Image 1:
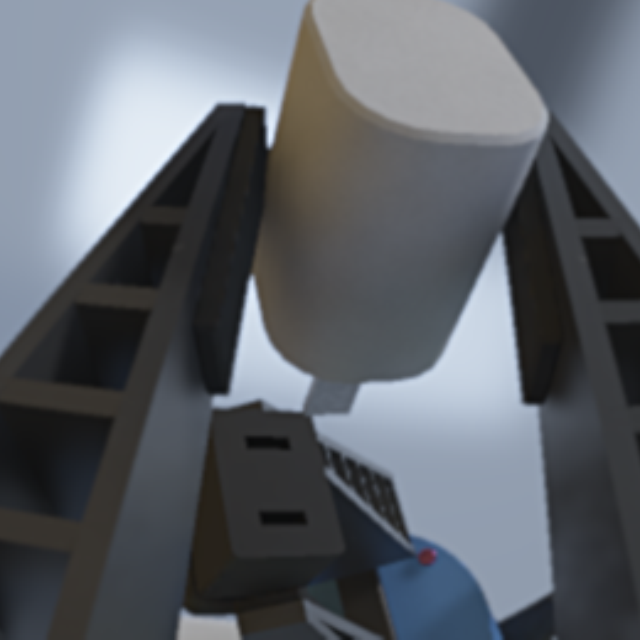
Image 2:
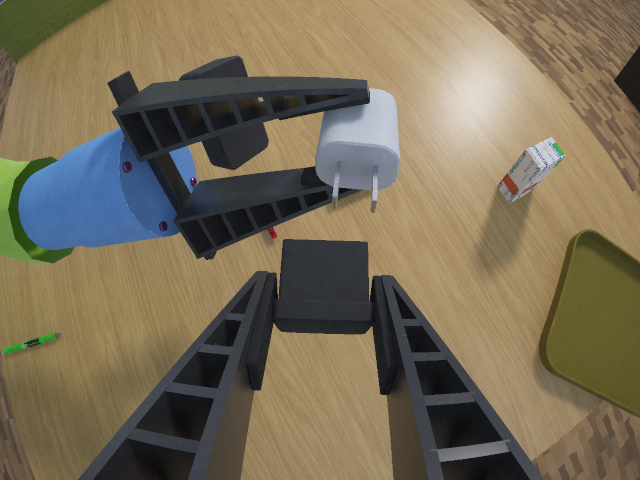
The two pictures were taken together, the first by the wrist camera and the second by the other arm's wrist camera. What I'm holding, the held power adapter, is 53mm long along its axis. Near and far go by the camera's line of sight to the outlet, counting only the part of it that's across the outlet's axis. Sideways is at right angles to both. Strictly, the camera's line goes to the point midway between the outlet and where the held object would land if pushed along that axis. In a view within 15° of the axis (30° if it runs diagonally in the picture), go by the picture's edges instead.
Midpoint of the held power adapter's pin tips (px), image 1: [315, 376]
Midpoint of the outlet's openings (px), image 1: [275, 479]
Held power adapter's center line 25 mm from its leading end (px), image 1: [359, 249]
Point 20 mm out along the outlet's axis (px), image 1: [327, 411]
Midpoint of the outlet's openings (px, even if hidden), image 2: [325, 251]
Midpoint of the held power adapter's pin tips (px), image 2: [354, 205]
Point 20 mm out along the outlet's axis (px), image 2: [326, 195]
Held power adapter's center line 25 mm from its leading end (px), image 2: [357, 153]
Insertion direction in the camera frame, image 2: [-0.03, 0.91, -0.41]
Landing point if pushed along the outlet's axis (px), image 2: [354, 249]
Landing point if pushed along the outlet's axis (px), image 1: [278, 429]

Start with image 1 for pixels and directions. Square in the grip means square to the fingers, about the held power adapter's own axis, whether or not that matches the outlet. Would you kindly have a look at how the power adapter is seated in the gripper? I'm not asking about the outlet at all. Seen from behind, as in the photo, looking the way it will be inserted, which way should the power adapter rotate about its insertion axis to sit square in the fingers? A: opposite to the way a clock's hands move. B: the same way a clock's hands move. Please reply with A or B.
B

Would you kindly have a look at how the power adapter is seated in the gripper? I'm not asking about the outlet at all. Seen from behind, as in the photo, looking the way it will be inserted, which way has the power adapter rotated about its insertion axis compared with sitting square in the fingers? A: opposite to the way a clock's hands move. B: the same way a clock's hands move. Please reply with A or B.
A

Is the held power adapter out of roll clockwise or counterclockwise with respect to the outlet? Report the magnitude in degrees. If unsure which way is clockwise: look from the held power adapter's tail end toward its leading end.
1 deg clockwise

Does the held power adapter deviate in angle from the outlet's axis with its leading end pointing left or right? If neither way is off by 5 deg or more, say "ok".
Right

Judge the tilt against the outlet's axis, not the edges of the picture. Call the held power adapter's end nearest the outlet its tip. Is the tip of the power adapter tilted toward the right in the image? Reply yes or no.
yes

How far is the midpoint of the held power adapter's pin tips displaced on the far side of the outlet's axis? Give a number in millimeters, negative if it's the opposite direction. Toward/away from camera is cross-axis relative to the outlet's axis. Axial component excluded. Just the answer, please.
8.2

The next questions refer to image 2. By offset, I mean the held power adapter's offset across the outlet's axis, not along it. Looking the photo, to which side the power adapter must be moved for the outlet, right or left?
Left

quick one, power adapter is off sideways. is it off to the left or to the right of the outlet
to the right
